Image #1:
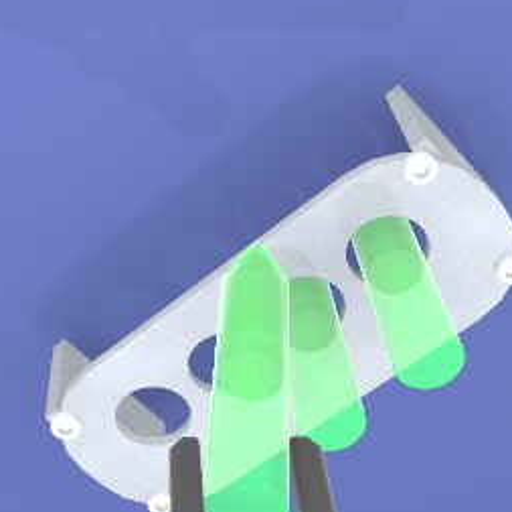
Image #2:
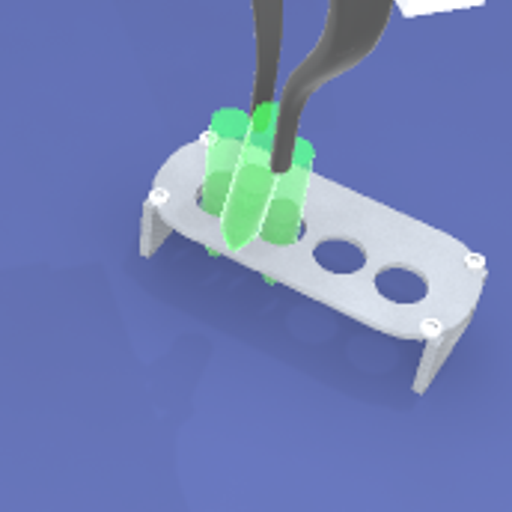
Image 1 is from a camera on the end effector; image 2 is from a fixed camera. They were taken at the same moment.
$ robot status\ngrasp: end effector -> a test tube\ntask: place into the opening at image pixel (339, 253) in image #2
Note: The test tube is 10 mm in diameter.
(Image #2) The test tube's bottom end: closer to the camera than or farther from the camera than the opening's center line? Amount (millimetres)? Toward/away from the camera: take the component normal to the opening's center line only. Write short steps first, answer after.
Image #2: tip at (232, 247), opening at (339, 253)
Image #1: tip at (257, 249), opening at (227, 364)
Let g be the gap along the axis, d the offset away from image #2's camera, and s the offset to the right in image #2
s ≈ -26.2 mm
In image #2 it looks -3.9 mm out along the axis: 0.68 g + 0.73 d + 0.04 s = -3.9
In image #1 it looks 6.6 mm across the axis (right is positive): 0.83 d - 0.55 s = 6.6
Solving: g = 5.9 mm, d = -9.4 mm
Answer: 9.4 mm closer
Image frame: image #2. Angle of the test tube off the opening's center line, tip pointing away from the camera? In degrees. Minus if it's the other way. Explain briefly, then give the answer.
If it were straight, the test tube would be seen about 42° from end-on
It's seen about 38° from end-on
Its tail end leans 42 - 38 = 4° closer to the camera, so its tip points farther from the camera
Answer: 4
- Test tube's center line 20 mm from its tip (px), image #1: (253, 339)
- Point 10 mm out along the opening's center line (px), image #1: (231, 406)
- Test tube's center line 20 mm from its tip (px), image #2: (249, 197)
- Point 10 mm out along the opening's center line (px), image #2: (346, 226)
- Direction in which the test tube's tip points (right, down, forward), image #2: [-0.11, 0.52, 0.85]
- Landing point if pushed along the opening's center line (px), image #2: (230, 263)
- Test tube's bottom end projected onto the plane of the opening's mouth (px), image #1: (253, 227)
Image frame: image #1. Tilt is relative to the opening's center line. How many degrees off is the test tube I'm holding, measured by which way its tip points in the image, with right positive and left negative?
8°
